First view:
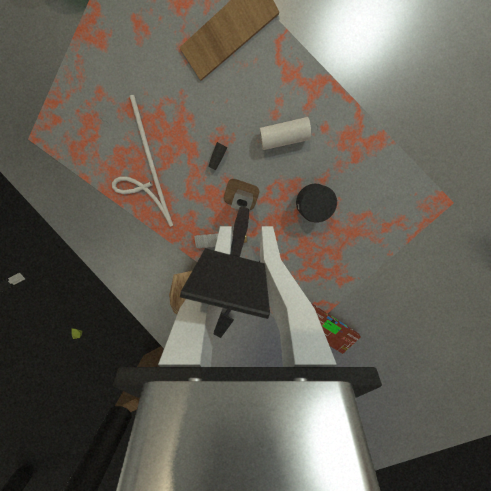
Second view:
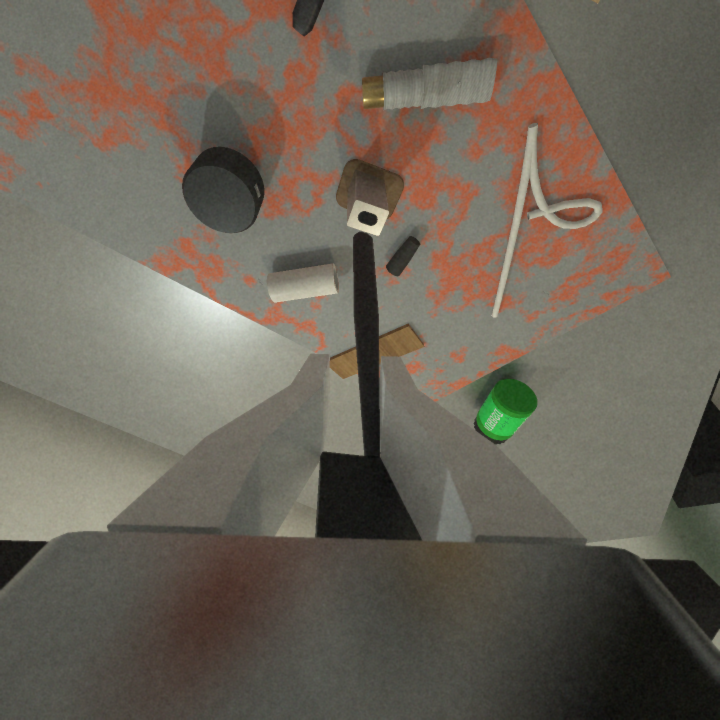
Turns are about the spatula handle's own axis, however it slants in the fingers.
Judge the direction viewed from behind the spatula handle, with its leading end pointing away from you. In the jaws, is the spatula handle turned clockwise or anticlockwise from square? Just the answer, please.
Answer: Clockwise
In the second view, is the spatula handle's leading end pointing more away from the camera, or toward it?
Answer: Away
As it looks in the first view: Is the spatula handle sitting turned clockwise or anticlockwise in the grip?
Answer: Clockwise
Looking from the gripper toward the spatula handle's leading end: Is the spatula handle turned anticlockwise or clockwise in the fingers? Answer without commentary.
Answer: Clockwise
